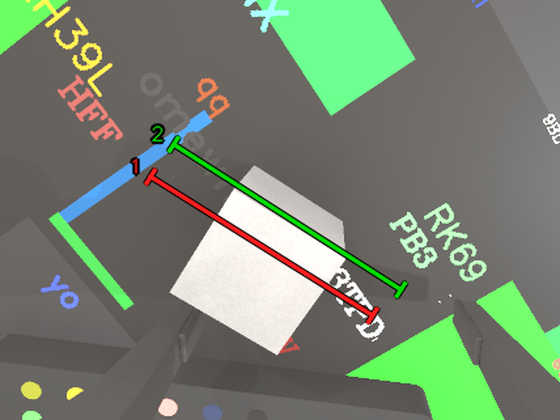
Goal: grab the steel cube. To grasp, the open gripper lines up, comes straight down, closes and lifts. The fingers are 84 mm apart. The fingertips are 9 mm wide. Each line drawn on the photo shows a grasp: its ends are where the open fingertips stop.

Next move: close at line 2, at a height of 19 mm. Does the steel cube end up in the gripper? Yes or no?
Yes
